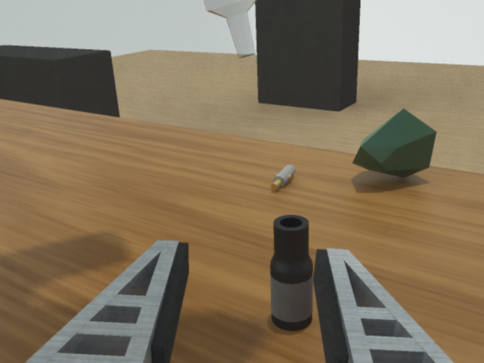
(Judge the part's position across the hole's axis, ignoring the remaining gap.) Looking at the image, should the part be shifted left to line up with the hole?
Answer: No
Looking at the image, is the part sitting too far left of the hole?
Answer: Yes
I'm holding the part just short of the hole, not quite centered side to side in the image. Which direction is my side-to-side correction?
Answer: Rightward.
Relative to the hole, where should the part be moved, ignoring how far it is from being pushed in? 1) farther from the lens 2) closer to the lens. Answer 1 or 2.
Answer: 1
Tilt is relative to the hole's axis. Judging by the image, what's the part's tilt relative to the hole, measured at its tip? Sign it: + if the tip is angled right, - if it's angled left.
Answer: 12.8°
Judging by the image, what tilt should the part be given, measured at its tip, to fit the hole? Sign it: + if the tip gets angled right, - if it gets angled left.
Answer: -12.8°
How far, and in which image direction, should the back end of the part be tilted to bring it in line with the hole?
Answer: 12.8° to the right
